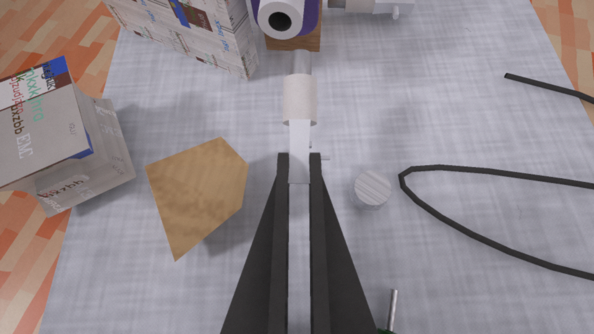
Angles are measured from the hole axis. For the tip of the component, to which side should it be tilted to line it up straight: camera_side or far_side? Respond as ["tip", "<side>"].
["tip", "far_side"]
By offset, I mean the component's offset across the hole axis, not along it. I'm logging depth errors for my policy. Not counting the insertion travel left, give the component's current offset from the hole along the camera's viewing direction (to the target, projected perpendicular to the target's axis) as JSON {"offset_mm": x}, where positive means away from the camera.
{"offset_mm": 6.0}
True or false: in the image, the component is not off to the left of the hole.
True
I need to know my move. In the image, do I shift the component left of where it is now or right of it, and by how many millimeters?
Left of it, 10.4 mm
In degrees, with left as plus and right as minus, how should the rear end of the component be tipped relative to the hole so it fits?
+5°
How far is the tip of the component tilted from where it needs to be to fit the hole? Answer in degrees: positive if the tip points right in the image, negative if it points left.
-5°
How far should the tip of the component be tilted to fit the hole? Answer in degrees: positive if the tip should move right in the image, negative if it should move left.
+5°
